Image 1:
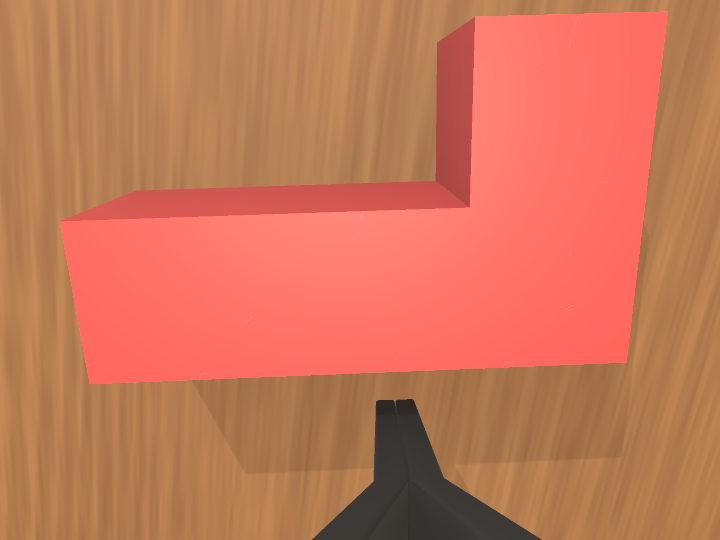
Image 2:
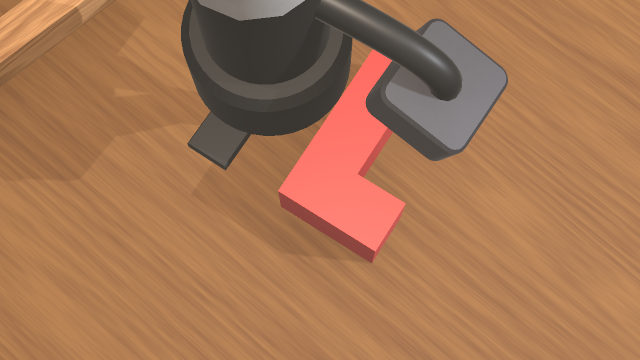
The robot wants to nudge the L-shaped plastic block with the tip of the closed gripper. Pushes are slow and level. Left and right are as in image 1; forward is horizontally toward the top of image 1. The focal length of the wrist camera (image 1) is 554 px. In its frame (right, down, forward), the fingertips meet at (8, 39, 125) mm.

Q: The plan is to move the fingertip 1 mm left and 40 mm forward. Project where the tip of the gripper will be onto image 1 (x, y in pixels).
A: (395, 274)

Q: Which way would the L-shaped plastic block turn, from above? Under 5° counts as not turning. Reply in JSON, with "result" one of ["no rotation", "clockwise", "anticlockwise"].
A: {"result": "no rotation"}

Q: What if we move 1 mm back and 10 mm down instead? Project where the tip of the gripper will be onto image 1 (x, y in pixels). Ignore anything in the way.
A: (389, 424)

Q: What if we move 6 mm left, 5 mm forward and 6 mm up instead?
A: (371, 440)

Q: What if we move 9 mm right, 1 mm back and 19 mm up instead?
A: (451, 506)

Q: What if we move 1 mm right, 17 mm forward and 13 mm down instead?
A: (395, 350)
